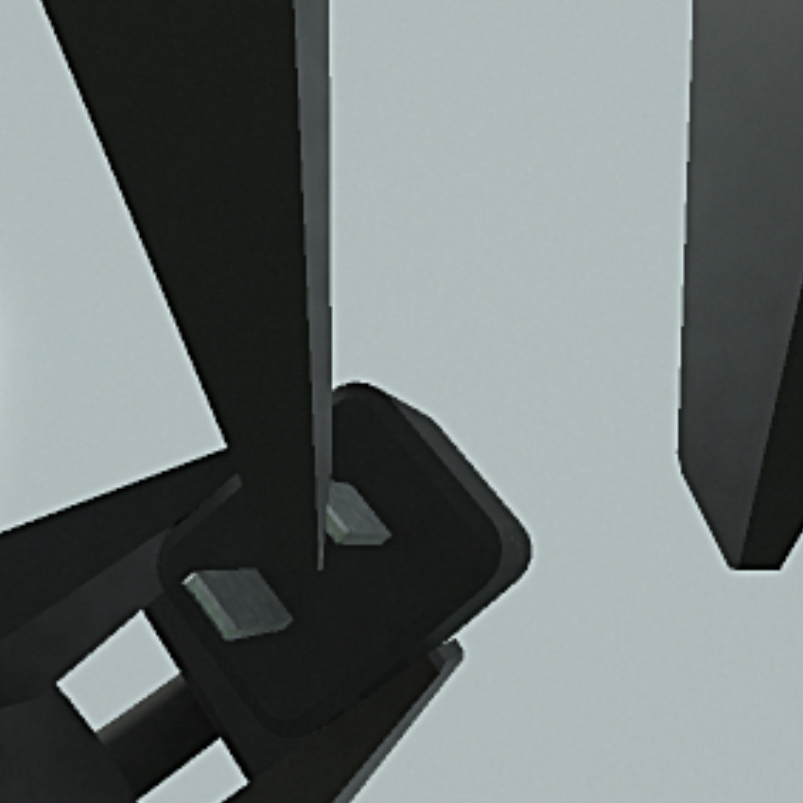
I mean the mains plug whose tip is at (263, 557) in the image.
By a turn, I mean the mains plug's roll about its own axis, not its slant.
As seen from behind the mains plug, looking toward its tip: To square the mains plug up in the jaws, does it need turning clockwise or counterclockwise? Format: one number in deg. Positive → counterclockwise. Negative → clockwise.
+4.2
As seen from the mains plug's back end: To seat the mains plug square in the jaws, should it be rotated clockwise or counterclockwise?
counterclockwise
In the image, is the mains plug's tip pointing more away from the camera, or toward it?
toward
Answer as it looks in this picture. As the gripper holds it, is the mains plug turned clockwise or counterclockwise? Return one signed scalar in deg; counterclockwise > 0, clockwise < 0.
+4.2
